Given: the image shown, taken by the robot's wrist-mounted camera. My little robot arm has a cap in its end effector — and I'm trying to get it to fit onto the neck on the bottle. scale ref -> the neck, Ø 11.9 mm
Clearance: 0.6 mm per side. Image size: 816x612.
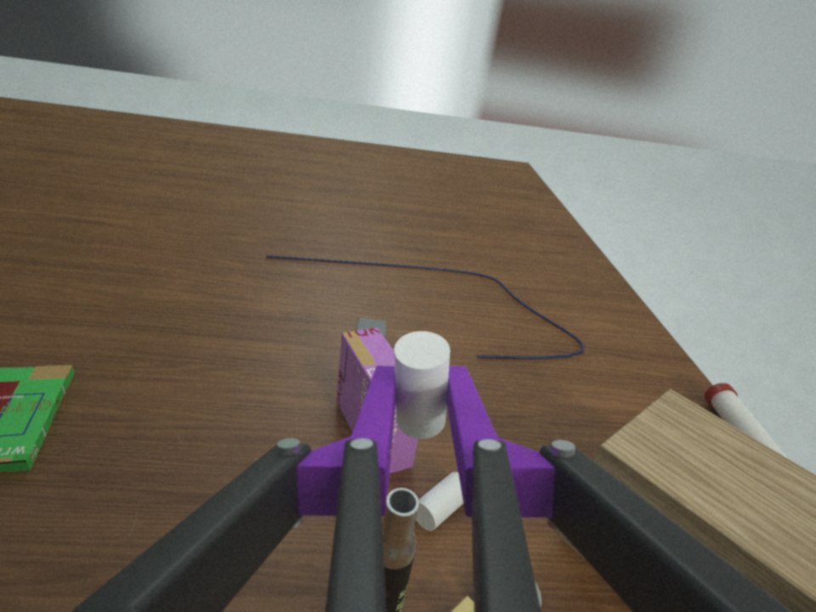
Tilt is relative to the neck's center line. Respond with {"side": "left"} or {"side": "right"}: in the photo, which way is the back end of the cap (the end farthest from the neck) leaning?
{"side": "left"}

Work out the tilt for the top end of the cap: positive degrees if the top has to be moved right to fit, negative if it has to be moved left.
+7°

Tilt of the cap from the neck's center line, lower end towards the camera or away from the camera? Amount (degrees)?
7° away

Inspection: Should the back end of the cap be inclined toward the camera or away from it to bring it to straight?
The back end should be inclined 7° away from the camera.

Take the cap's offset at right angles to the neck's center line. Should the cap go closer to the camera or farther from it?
Closer

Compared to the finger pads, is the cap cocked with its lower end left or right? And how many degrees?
0°
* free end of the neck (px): (402, 501)
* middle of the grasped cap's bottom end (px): (420, 419)
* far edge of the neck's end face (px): (405, 488)
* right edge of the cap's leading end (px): (445, 422)
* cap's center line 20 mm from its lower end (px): (421, 376)
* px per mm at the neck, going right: 2.8
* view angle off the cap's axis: 40°
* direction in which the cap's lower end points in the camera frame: [0.00, 0.79, 0.61]
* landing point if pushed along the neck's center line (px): (407, 488)
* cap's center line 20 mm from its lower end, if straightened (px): (430, 372)
